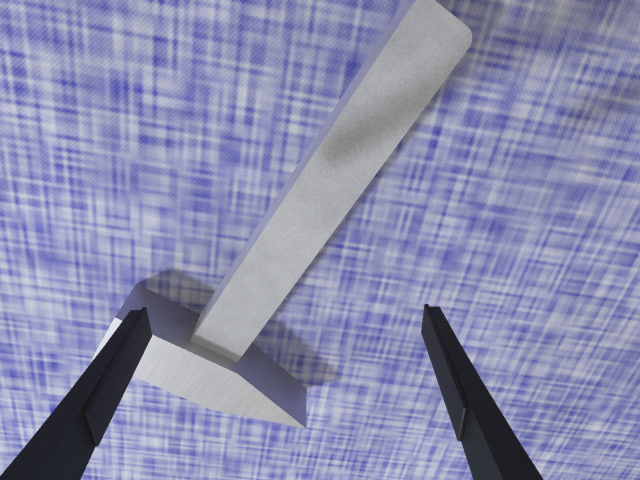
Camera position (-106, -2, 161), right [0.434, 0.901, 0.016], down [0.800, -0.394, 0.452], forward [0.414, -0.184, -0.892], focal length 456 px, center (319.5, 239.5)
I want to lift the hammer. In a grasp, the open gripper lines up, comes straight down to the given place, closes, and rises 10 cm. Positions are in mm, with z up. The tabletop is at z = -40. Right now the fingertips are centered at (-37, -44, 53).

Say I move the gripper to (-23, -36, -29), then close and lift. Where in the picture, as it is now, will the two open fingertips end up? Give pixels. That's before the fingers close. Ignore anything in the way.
(238, 228) and (410, 227)

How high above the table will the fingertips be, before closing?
11 mm

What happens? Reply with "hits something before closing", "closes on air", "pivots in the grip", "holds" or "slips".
pivots in the grip
